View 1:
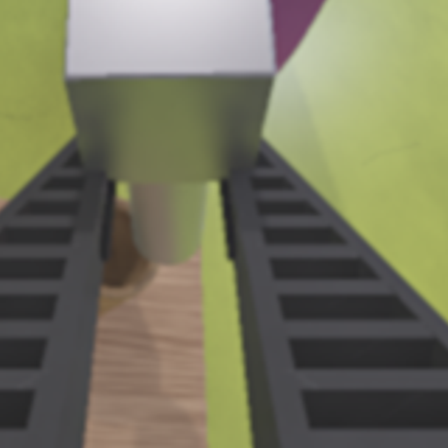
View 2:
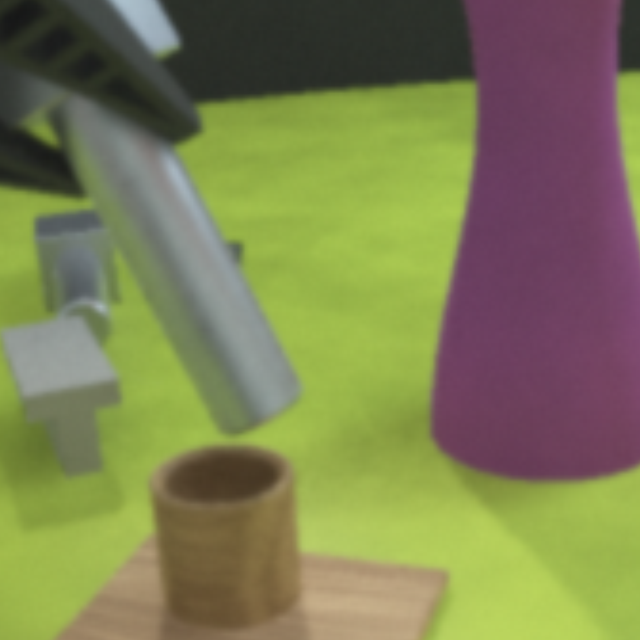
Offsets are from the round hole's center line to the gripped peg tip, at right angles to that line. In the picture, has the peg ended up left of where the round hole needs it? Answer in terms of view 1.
No
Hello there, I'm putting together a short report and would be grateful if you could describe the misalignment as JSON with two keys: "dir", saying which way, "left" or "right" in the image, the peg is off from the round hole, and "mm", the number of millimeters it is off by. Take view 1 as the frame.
{"dir": "right", "mm": 9.5}
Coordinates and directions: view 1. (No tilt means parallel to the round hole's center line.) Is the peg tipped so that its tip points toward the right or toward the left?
Its tip points toward the right.
